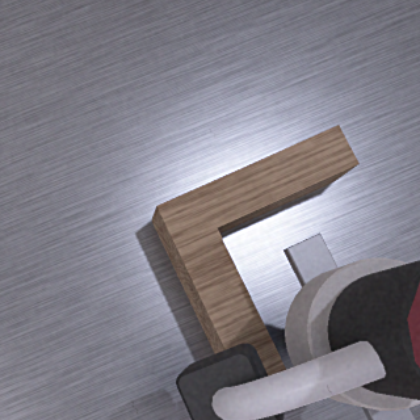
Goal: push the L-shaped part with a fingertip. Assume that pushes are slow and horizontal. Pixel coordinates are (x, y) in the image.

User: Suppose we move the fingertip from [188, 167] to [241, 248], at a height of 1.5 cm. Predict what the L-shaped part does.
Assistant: It slides along with almost no turn.
